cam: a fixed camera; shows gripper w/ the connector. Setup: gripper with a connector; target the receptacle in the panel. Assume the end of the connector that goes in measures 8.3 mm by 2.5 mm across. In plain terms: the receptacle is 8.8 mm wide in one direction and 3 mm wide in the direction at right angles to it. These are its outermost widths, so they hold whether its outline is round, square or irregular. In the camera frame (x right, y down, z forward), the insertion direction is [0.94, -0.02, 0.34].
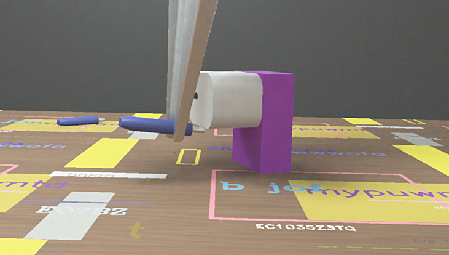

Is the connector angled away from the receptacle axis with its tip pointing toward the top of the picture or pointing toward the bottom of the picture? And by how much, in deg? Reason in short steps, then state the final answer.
Tip at (202, 130)
30 mm back along its center line: (146, 124)
If it were straight, that would be at (146, 131)
The difference has a component of 7.1 px toward the top of the picture
At about 1.98 px/mm, that's 7.1 / 1.98 = 3.6 mm
Its back end leans asin(3.6 / 30) = 7° that way, so its tip points toward the bottom of the picture
=> down, 7°
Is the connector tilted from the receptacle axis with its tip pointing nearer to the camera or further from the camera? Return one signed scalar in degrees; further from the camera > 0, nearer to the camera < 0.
1
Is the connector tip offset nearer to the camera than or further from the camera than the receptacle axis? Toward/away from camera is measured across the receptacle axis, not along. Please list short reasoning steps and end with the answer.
Tip at (202, 130), receptacle at (195, 95)
Gap along the axis ≈ 8.0 mm
Pushed straight in, it lands at (216, 129)
Its miss has a component of 20.5 px nearer to the camera
Scale that way ≈ 0.59 px/mm
Offset = 20.5 / 0.59 = 34.7 mm
=> nearer
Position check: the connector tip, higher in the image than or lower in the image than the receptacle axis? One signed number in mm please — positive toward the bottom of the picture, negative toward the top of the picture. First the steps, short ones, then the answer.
Tip at (202, 130), receptacle at (195, 95)
Gap along the axis ≈ 8.0 mm
Pushed straight in, it lands at (216, 129)
Its miss has a component of 34.4 px toward the bottom of the picture
Scale that way ≈ 1.78 px/mm
Offset = 34.4 / 1.78 = 19.3 mm
=> 19.3
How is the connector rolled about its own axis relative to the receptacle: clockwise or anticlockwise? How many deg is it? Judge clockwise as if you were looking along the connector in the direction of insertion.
Unclear from this view: probably between 6° clockwise and 24° anticlockwise. A closer look or another angle would help.
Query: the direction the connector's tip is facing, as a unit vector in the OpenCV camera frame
[0.93, 0.09, 0.36]
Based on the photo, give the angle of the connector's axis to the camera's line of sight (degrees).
70°
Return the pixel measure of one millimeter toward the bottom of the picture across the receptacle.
1.7
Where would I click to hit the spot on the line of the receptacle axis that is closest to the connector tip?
(182, 95)
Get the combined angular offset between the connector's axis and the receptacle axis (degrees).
7°
